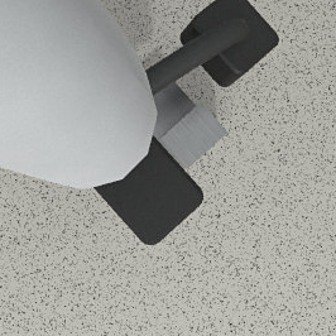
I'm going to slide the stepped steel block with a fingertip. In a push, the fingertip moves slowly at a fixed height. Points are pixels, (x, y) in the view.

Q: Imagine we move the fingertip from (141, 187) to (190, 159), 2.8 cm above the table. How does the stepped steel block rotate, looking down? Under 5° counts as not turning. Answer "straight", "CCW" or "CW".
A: CCW
